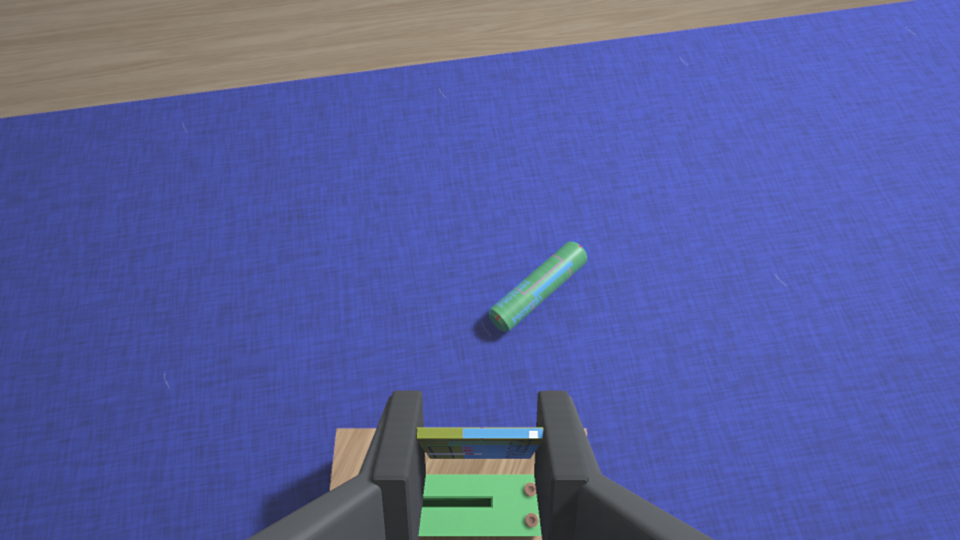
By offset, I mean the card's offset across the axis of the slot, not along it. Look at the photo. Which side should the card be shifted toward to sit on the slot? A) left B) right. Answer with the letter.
A
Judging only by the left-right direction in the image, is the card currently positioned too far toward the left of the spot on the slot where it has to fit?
No
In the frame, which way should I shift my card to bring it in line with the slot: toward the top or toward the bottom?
bottom
